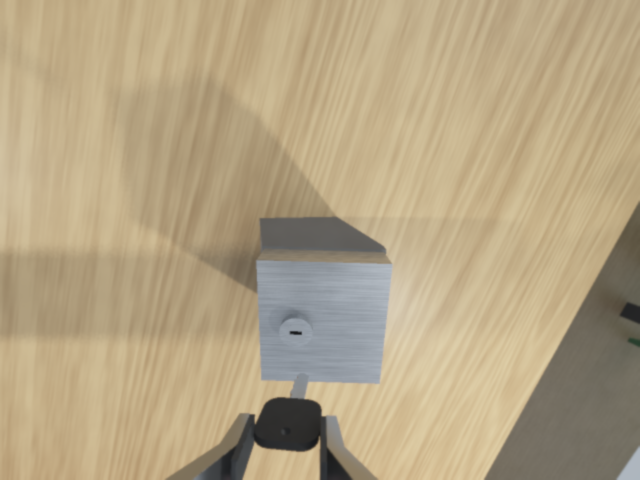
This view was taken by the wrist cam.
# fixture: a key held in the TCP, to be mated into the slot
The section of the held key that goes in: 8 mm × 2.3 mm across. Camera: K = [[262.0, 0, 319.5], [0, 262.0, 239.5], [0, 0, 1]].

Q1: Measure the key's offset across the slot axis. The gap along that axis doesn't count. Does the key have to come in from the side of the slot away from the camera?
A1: No
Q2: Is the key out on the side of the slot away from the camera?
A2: No
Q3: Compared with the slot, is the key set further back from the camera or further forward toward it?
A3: Further forward
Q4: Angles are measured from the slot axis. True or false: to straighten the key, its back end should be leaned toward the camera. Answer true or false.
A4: false
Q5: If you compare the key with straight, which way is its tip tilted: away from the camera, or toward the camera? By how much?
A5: Away from the camera, 14.0 degrees
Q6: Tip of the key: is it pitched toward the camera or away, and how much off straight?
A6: Away, 14.0°
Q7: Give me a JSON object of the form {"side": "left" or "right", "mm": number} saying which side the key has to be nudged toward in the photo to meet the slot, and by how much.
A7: {"side": "left", "mm": 7.5}
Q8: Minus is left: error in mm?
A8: 7.5 mm
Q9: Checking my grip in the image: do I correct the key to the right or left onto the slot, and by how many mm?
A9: Left, 7.5 mm
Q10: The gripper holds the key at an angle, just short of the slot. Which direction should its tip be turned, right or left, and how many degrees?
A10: Left, 5.8 degrees
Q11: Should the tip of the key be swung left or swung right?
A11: It should be swung left.
